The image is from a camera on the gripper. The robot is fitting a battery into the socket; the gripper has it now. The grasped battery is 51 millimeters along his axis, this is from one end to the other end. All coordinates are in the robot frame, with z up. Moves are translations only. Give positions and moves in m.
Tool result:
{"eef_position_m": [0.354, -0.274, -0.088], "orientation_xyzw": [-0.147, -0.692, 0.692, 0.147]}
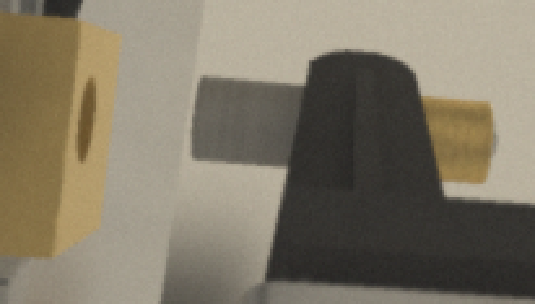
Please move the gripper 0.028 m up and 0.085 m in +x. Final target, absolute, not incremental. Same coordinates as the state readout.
[0.439, -0.274, -0.060]
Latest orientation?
[-0.147, -0.692, 0.692, 0.147]
